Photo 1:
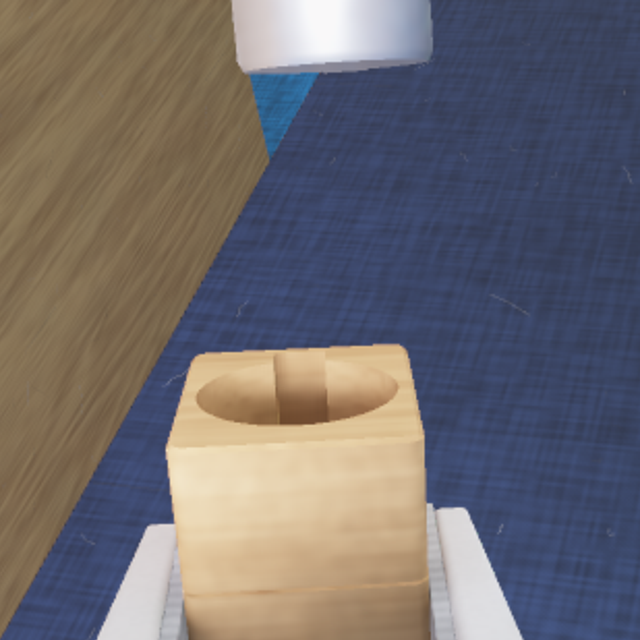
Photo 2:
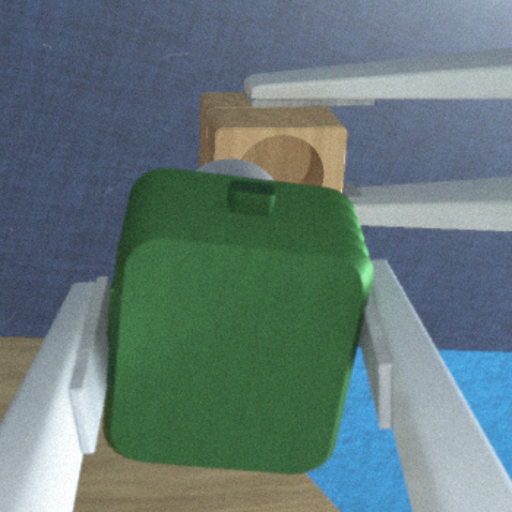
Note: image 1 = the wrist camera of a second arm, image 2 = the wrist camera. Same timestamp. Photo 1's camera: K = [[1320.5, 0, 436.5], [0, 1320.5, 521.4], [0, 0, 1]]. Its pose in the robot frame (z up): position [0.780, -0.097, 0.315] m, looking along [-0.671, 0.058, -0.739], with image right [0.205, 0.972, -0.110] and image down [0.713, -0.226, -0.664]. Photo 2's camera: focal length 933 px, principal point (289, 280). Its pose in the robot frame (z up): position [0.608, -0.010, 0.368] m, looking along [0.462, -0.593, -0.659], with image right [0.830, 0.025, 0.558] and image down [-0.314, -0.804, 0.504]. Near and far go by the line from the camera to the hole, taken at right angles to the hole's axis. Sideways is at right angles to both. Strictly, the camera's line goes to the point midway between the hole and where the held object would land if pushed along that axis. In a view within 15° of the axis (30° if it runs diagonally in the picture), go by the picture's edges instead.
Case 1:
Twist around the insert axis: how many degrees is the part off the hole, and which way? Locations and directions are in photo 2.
5°, clockwise
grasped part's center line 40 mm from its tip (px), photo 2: (232, 336)
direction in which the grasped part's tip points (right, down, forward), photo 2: [-0.06, -0.48, 0.88]
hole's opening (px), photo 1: (297, 390)

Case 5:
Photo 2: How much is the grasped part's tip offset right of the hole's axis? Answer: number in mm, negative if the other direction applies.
-9.9

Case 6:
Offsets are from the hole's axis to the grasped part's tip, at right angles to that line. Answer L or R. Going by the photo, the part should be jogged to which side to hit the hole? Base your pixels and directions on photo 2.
R

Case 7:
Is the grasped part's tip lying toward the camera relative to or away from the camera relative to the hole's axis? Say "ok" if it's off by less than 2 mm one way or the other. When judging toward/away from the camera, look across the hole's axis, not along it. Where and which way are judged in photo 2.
toward

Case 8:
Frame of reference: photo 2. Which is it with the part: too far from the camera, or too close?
Too close to the camera, 10.1 mm.
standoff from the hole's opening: 24.6 mm
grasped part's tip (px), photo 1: (336, 66)

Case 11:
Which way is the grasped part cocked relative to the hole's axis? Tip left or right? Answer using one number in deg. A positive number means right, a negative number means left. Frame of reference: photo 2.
+8
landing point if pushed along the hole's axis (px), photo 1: (351, 343)
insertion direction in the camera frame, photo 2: [-0.20, -0.45, 0.87]
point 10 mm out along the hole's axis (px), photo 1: (289, 274)
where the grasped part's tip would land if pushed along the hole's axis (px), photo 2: (211, 154)
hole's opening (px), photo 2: (280, 178)
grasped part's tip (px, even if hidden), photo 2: (230, 205)

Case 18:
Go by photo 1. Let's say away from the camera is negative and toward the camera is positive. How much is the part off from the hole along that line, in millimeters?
-13.2 mm

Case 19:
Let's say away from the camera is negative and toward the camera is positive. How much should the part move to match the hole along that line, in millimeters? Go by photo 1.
+13.2 mm
